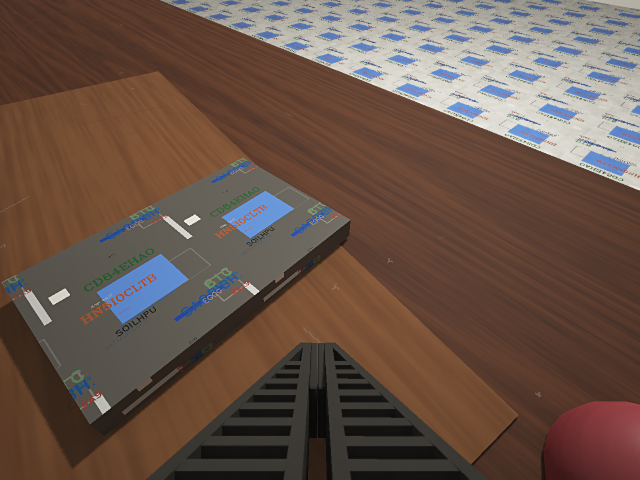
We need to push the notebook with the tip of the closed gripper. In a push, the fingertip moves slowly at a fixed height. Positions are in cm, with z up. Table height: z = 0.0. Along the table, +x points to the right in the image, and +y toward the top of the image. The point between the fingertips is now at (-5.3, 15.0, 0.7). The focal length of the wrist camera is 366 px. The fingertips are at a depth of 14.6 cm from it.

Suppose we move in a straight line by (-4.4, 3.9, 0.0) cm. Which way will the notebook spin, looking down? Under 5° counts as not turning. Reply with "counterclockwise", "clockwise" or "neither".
neither
